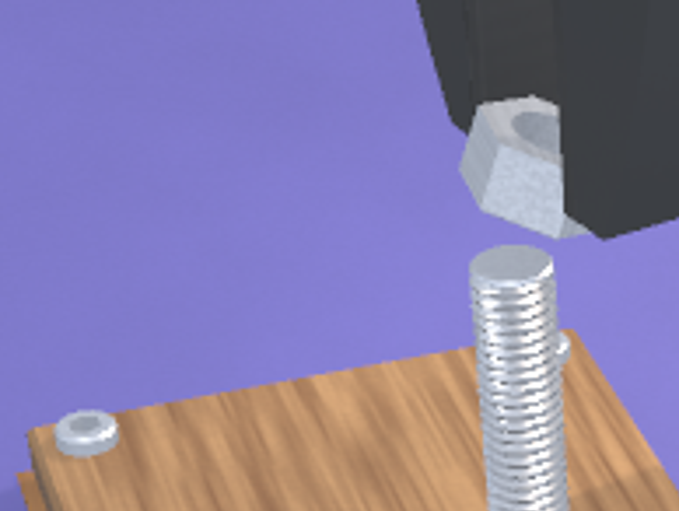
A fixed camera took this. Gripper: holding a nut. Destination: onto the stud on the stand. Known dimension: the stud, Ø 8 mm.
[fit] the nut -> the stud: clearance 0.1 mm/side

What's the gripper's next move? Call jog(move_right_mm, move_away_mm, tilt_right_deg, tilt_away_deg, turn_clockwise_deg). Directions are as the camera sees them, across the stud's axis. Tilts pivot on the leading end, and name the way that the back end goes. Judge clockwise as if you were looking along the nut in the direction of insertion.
jog(-2.4, -1.4, -20, -1, 0)
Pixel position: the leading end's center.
(534, 201)
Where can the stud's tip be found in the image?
(511, 263)
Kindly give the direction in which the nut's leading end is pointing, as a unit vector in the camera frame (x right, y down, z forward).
[-0.31, 0.79, 0.53]
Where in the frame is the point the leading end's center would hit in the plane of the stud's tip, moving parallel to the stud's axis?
(537, 254)
